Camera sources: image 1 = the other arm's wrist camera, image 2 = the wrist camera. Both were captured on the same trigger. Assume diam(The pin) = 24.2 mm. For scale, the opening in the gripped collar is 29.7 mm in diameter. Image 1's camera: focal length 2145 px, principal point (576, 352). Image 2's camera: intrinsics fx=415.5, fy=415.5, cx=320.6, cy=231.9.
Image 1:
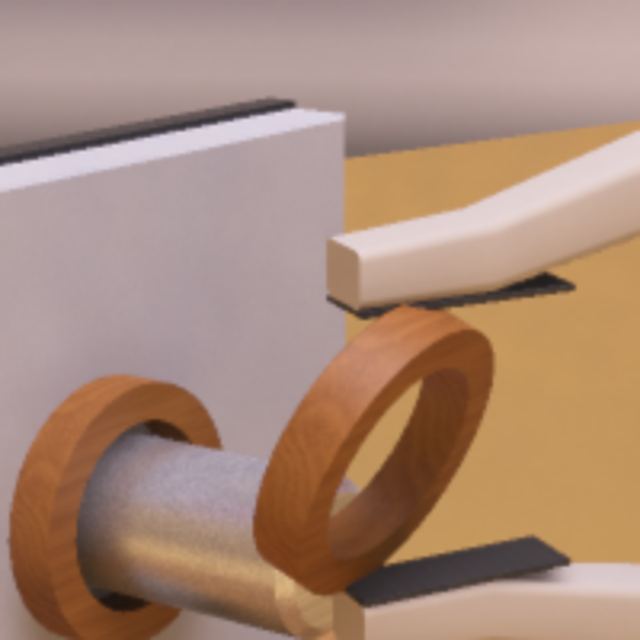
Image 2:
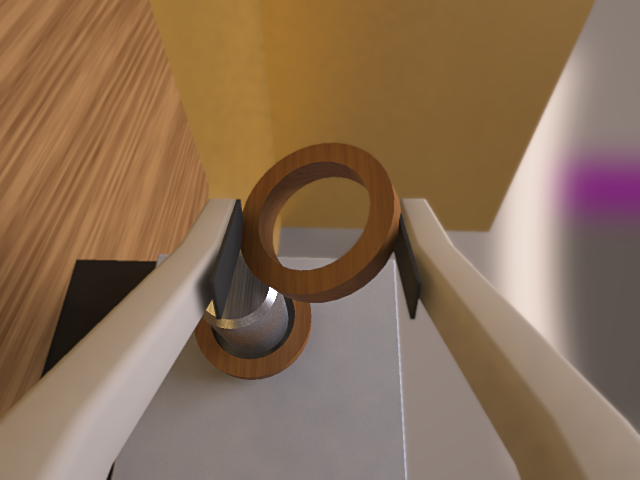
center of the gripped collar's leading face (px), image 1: (354, 433)
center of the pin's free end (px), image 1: (336, 560)
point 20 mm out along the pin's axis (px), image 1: (453, 588)
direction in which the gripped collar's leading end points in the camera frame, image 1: [-0.81, -0.50, 0.32]
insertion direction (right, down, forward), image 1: [-0.88, -0.15, 0.46]
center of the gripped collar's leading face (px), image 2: (323, 226)
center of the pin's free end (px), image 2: (233, 283)
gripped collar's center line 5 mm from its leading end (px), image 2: (315, 218)
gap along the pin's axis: 11.6 mm
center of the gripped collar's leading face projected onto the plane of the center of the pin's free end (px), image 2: (323, 244)
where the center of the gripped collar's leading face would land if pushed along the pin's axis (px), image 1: (284, 420)

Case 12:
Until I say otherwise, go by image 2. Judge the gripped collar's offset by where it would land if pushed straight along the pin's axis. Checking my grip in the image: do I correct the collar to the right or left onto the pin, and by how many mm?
Left, 26.8 mm

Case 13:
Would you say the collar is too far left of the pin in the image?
No

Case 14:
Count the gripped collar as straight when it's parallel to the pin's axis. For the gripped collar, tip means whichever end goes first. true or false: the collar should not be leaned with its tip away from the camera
false

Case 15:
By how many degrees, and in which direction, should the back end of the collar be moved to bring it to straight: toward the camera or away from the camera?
6.2°, toward the camera

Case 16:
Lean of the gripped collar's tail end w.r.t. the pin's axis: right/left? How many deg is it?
21.1 deg left

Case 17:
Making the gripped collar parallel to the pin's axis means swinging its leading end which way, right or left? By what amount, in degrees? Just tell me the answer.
21.1 deg left

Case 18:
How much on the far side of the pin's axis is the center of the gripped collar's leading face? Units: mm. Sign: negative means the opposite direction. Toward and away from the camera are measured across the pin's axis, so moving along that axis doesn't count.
4.7

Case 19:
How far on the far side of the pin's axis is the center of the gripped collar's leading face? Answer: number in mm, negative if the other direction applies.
4.7

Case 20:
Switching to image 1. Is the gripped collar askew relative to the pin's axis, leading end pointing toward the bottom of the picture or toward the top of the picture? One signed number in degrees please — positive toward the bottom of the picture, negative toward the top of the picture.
-20.0

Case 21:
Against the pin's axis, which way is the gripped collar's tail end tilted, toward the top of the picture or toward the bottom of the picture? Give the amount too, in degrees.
20.0 deg down

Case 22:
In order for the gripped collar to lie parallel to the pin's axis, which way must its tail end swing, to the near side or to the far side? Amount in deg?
9.2 deg to the near side

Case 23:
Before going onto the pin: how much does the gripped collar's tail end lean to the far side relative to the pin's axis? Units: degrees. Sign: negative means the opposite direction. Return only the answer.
9.2
